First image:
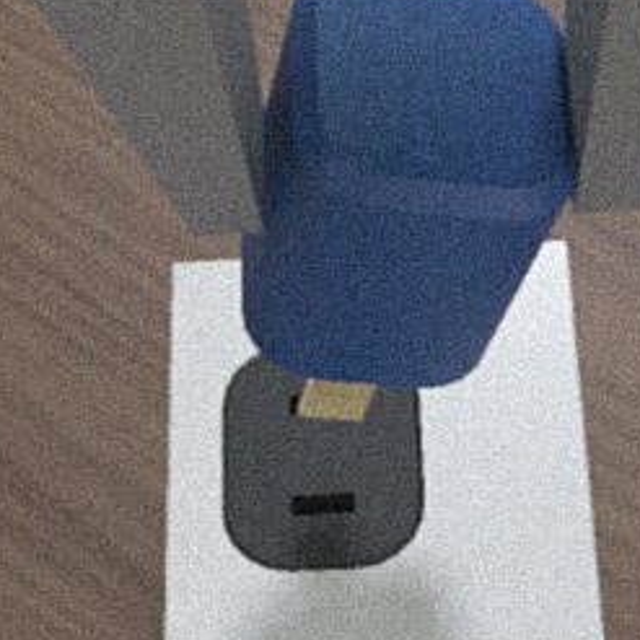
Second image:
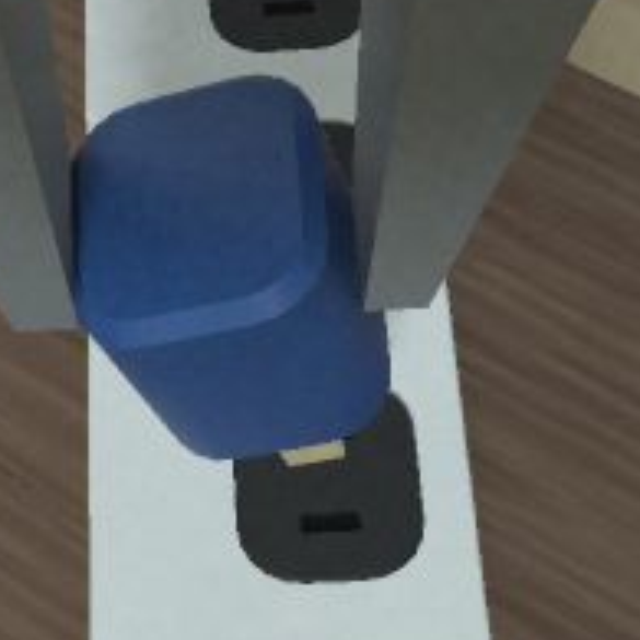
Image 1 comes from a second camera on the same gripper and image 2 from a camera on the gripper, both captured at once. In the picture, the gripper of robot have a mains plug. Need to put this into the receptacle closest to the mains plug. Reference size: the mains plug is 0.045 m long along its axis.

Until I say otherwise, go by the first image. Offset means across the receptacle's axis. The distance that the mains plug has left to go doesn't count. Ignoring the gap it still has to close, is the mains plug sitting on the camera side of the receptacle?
No
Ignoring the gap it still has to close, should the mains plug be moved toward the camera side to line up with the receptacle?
Yes
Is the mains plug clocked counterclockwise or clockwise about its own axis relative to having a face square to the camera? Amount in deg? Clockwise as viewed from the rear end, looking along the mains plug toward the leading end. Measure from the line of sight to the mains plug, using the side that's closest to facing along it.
19 degrees counterclockwise
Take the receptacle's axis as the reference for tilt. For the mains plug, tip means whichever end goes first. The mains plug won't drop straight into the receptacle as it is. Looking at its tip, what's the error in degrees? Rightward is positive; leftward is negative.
-16°
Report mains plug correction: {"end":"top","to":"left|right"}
{"end":"top","to":"left"}
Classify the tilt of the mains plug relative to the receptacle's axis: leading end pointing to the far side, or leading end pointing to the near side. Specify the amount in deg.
1 degree to the near side
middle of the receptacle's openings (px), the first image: (321, 452)
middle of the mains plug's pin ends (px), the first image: (327, 360)
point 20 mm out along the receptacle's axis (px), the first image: (306, 372)
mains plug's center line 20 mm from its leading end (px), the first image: (370, 250)
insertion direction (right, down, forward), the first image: [0.09, 0.42, 0.90]
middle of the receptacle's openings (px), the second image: (326, 476)
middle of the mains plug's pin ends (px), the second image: (313, 405)
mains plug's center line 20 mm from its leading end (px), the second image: (264, 326)
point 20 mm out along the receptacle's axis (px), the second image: (332, 397)
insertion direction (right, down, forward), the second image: [0.09, 0.42, 0.90]
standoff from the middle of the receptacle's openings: 20.3 mm
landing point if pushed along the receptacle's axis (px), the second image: (308, 485)
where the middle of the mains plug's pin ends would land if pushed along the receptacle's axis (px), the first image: (341, 443)
